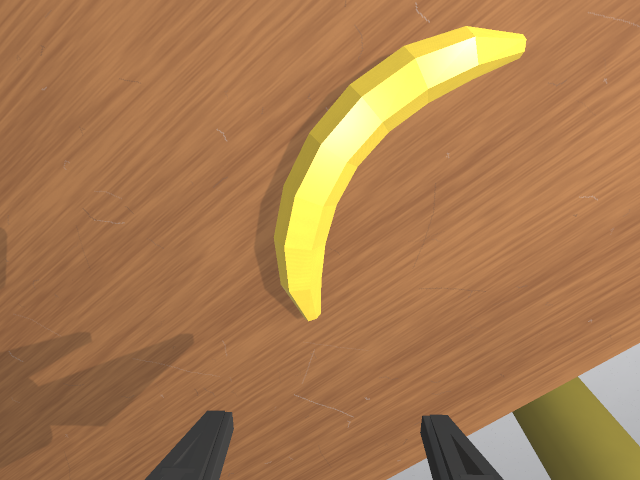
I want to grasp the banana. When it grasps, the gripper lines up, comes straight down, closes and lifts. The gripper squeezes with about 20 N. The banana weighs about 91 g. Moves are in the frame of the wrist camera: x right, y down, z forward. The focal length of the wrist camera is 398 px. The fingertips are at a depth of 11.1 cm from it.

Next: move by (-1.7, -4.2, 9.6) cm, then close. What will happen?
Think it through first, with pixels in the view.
Open fingertips: (240, 255) and (340, 256)
Their height above the table: 3.3 cm
Way in: clear.
Between the pads: nothing. They close 0.7 cm short of it.
Answer: The fingers miss it, and close on air.
